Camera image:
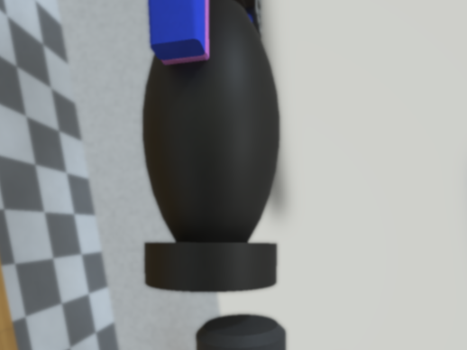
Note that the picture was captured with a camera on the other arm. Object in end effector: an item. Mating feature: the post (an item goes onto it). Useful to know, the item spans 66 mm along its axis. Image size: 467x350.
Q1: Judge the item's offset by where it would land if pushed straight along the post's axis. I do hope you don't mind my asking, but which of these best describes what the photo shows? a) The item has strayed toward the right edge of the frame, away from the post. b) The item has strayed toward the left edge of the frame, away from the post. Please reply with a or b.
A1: b
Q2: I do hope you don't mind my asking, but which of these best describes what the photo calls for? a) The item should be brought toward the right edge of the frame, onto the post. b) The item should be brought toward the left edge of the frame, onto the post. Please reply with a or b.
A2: a
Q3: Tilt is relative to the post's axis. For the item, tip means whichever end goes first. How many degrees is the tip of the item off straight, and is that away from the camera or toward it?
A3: 2°, toward the camera
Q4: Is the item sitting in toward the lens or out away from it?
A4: out
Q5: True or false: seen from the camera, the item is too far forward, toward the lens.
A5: False
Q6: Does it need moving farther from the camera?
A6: No.
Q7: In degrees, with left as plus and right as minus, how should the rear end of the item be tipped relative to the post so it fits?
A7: +2°
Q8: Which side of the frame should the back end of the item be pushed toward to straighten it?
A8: Left
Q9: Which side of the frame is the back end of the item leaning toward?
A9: Right
